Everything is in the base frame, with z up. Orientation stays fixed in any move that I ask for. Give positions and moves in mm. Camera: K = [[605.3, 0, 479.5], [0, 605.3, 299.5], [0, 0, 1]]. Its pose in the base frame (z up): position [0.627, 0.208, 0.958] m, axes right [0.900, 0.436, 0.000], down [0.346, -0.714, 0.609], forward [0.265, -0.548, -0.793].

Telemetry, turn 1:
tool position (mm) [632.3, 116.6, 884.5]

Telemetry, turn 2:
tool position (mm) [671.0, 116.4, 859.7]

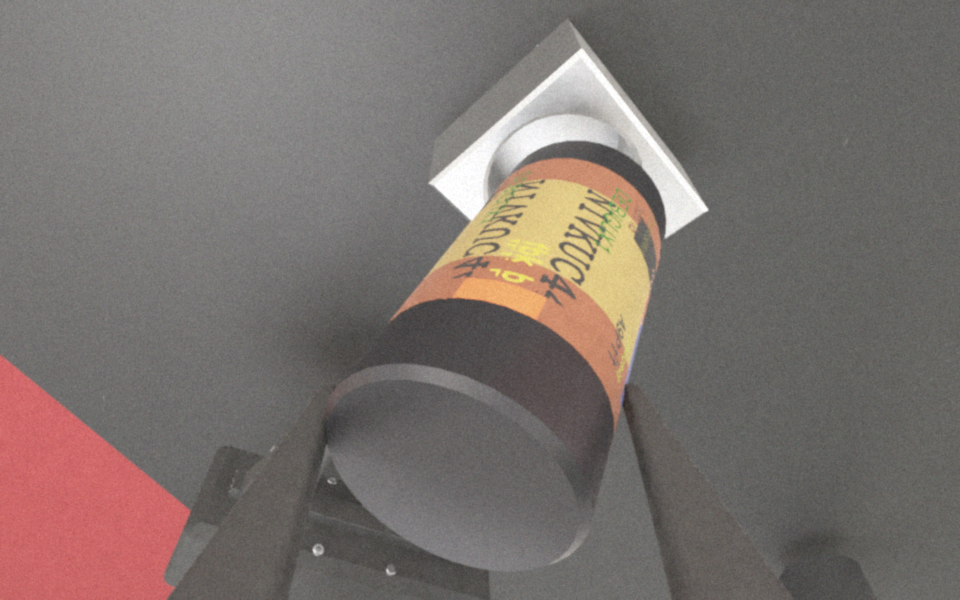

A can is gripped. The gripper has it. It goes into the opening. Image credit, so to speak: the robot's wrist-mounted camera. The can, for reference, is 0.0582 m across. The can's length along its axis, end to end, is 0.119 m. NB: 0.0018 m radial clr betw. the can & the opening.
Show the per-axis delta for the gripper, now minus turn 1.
[38.7, -0.2, -24.8]
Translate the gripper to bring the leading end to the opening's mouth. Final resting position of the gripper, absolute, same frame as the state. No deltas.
[673.8, 107.8, 820.2]
